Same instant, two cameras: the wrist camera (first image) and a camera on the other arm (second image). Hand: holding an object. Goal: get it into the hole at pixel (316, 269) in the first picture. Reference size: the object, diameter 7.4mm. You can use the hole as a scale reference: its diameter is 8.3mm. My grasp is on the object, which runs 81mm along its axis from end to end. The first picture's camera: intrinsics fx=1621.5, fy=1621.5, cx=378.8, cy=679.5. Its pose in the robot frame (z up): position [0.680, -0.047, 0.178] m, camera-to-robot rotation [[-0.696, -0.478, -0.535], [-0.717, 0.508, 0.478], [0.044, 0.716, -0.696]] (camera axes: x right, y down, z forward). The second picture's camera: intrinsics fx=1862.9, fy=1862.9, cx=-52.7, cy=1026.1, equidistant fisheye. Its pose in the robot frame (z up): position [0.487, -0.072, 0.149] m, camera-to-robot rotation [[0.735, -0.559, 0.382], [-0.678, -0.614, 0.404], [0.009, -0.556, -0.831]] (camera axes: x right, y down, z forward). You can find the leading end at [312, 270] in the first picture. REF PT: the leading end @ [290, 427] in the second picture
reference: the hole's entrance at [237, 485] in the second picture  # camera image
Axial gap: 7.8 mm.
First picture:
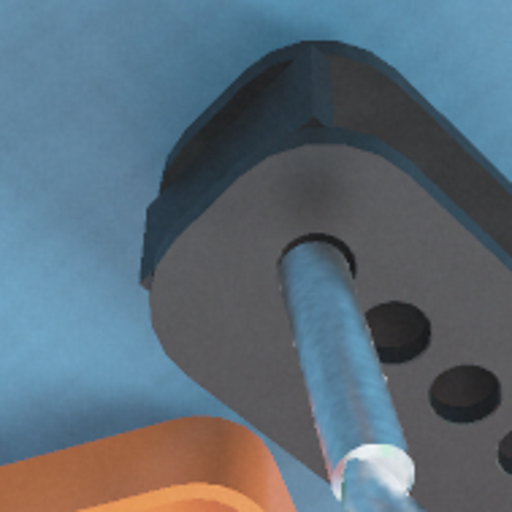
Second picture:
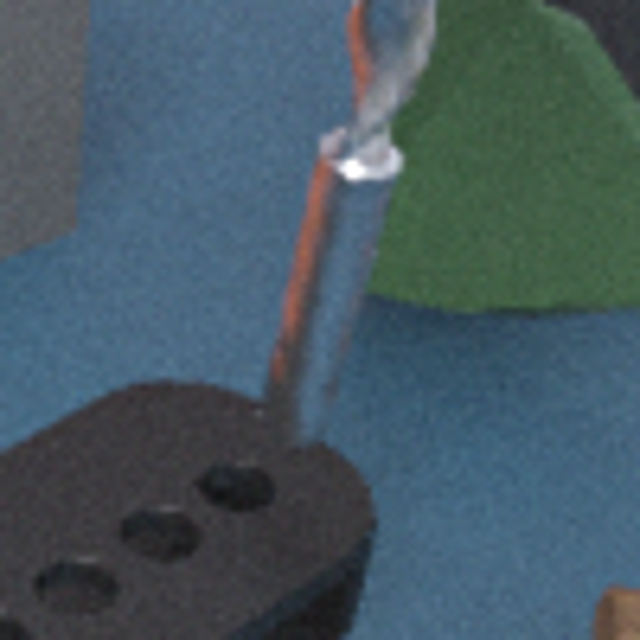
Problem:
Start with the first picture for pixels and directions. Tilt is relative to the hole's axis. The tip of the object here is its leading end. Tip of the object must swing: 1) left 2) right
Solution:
2

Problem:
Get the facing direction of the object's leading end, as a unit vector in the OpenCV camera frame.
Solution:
[-0.18, -0.68, 0.71]

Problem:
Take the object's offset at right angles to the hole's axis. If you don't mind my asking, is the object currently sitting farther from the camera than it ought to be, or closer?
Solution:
closer

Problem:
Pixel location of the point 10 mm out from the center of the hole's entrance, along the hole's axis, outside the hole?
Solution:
[318, 321]

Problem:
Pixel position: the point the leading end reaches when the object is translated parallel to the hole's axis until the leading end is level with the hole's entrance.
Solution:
[311, 231]

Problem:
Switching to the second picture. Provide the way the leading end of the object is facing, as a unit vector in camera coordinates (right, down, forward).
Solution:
[-0.04, 0.44, 0.90]

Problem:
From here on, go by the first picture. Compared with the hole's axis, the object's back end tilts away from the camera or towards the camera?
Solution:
towards

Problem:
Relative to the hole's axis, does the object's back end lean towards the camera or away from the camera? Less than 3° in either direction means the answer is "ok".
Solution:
ok

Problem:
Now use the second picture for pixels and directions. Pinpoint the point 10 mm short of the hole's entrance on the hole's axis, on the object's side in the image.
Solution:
[248, 410]

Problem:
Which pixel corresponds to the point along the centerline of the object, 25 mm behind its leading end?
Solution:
[337, 244]

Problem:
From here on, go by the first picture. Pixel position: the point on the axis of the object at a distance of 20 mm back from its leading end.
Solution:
[343, 378]

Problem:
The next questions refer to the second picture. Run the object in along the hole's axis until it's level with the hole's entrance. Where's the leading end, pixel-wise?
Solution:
[280, 484]

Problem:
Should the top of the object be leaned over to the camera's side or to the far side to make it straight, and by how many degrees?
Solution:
To the far side, 7 degrees.

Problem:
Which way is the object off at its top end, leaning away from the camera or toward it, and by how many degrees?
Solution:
Toward the camera, 7°

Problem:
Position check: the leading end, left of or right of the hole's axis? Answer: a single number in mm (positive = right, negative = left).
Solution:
4

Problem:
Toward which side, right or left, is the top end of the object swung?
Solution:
right

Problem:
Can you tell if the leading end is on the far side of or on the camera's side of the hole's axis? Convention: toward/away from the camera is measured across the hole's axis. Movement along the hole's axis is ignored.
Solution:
far side

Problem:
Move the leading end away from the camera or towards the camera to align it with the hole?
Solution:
towards
